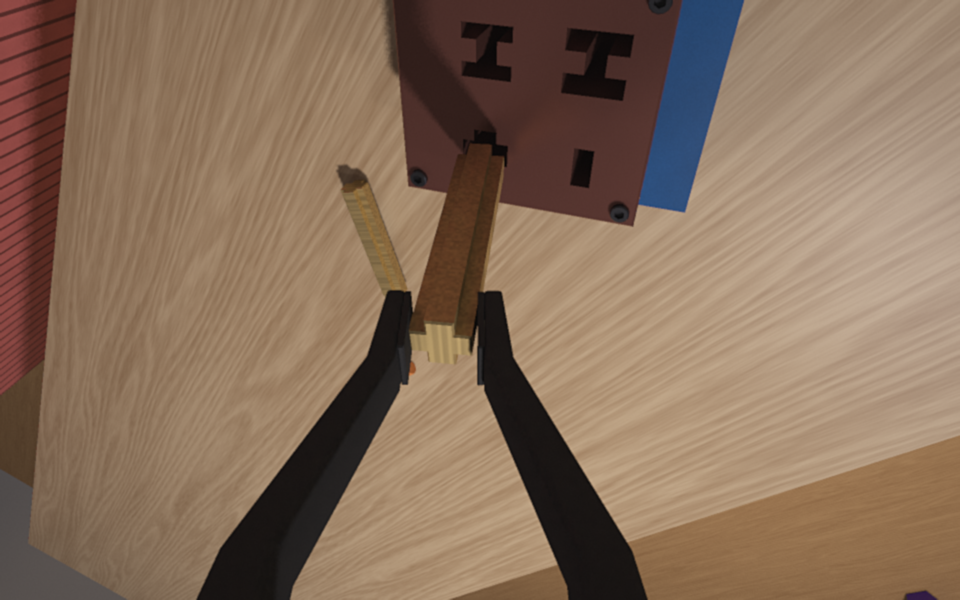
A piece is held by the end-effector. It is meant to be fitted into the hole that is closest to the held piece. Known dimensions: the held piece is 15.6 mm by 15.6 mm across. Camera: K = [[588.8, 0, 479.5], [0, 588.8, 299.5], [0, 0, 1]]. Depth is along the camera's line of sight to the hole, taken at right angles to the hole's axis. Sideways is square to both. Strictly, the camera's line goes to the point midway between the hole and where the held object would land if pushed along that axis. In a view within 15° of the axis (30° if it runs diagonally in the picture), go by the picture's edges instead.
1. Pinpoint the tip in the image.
(481, 163)

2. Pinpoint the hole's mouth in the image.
(485, 153)

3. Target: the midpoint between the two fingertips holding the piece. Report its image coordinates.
(445, 310)

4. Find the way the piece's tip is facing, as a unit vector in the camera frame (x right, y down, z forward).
[0.13, -0.71, 0.69]

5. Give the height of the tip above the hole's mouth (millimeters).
8.8

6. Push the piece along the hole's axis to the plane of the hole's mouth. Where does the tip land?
(488, 152)

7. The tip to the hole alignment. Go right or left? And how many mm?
0.9 mm left

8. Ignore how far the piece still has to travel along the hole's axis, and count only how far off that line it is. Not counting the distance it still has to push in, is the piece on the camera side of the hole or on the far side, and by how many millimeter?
On the camera side, 1.2 mm.

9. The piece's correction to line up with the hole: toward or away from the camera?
Away
